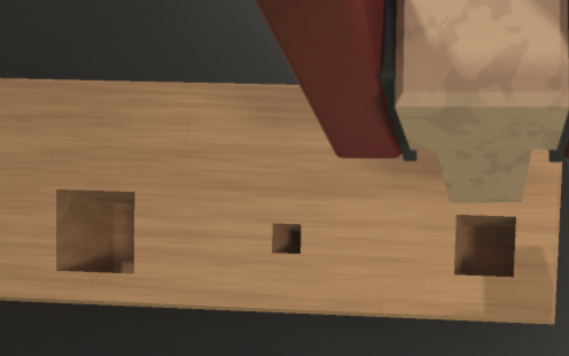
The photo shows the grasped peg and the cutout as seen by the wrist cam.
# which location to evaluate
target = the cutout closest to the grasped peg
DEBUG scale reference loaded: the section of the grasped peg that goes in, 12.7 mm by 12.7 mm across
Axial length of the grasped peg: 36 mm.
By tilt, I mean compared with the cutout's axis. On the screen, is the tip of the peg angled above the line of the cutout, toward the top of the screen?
No
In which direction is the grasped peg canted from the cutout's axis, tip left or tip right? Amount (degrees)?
Left, 3°
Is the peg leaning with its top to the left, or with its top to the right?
Top to the right
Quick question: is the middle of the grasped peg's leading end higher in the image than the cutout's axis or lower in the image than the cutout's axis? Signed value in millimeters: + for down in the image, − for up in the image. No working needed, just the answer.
-11.6
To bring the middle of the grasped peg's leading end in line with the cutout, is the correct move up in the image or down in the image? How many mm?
Down, 11.6 mm
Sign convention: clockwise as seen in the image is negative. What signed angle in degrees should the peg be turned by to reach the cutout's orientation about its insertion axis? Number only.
-3
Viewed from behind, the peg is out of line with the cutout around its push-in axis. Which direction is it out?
Counterclockwise
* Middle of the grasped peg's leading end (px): [485, 167]
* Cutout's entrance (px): [484, 245]
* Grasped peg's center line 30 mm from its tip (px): [483, 54]
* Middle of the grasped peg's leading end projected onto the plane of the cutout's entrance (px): [490, 192]
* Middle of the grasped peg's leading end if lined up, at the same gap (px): [478, 233]
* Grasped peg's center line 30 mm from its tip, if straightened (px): [469, 92]
